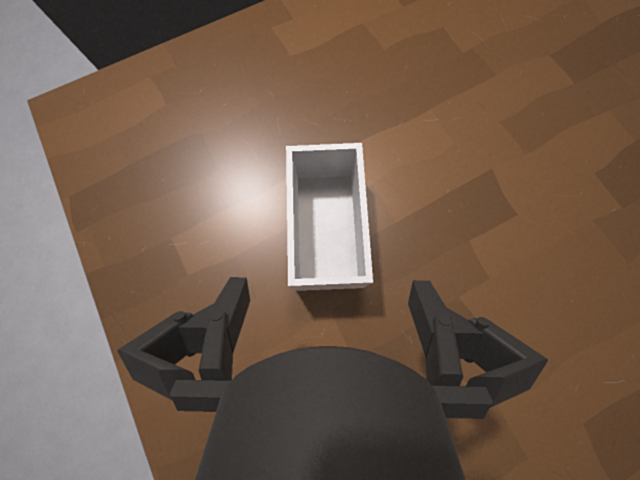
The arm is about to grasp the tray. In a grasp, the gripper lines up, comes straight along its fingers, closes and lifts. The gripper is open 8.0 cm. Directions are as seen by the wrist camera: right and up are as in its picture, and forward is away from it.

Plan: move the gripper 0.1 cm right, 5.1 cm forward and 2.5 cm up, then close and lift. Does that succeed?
Yes.
